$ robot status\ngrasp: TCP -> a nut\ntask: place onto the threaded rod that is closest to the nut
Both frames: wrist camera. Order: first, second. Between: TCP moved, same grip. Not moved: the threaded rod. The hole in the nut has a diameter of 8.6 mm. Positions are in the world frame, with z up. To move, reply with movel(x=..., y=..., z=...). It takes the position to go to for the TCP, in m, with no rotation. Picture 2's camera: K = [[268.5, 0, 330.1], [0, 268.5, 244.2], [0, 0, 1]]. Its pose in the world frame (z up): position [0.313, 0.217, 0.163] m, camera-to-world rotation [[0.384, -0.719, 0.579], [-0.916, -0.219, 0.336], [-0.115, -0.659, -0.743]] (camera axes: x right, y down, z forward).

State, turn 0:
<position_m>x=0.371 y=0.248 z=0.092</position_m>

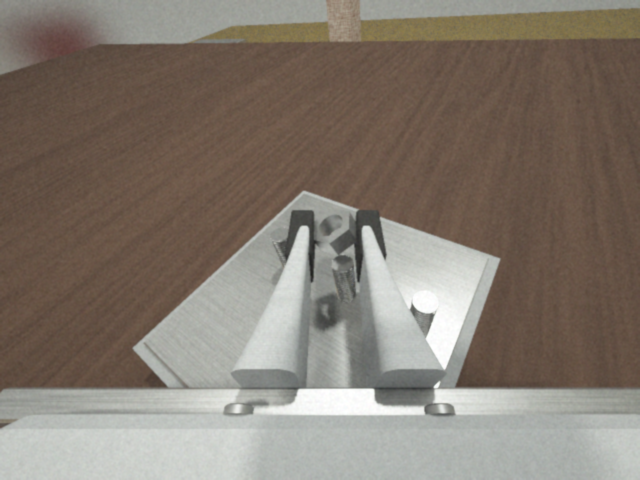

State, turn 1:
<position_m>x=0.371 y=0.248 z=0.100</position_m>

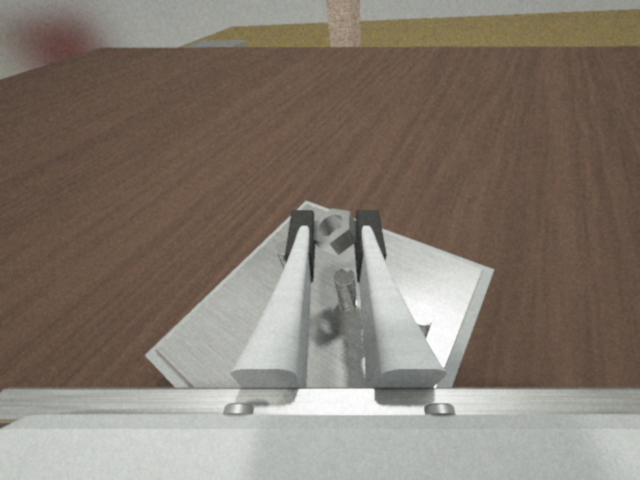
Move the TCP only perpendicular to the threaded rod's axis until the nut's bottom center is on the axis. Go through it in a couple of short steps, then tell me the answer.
Now at x=0.371 y=0.248 z=0.100
Move by x=-0.004 y=-0.002 z=0.000
x: 0.371 - 0.004 = 0.367
y: 0.248 - 0.002 = 0.246
z: 0.100 + 0.000 = 0.100
=> movel(x=0.367, y=0.246, z=0.100)
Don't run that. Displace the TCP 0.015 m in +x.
movel(x=0.386, y=0.248, z=0.100)
